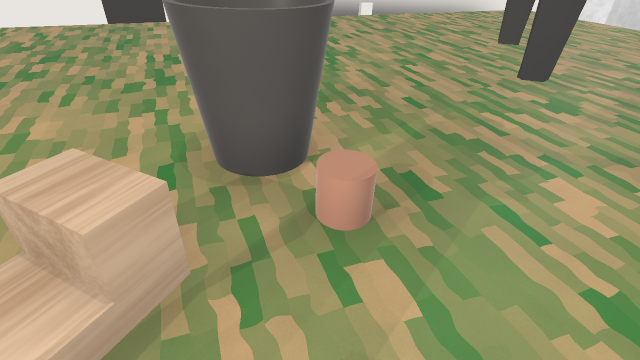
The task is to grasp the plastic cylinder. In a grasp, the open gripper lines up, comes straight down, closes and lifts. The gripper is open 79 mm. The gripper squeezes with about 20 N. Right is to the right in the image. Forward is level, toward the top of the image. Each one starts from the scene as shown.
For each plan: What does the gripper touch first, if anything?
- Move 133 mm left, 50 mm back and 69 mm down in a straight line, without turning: The plastic cylinder
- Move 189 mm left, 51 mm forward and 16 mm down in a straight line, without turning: The cup
